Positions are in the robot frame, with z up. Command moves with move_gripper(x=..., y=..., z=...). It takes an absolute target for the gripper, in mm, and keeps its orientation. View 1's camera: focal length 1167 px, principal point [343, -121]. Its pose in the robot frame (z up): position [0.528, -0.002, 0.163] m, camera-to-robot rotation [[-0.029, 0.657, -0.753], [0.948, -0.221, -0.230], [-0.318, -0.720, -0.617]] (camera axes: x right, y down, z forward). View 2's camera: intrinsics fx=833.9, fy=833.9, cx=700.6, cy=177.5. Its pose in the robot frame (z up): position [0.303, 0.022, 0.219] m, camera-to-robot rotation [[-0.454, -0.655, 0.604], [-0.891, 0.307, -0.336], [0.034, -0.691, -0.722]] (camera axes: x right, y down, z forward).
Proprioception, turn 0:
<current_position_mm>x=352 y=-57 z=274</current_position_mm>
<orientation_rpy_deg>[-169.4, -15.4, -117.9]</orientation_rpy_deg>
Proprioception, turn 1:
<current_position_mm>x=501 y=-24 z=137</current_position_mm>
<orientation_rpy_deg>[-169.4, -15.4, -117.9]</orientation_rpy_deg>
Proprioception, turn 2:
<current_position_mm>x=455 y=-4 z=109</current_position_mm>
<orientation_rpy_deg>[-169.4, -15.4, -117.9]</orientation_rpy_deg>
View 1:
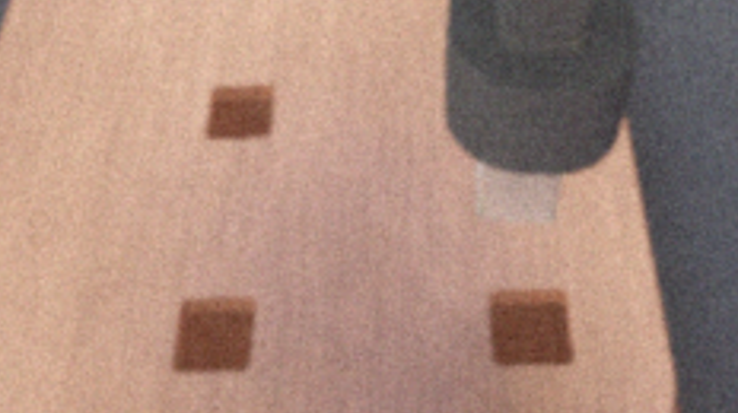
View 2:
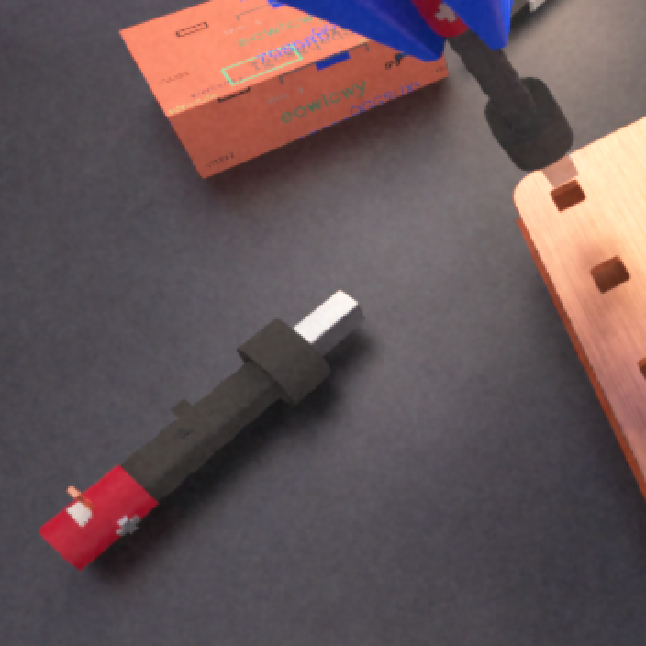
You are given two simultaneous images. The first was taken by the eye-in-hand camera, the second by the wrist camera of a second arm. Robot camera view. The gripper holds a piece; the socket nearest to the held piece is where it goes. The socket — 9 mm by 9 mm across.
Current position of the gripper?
x=455 y=-4 z=109
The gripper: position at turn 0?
x=352 y=-57 z=274
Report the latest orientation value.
[-169.4, -15.4, -117.9]
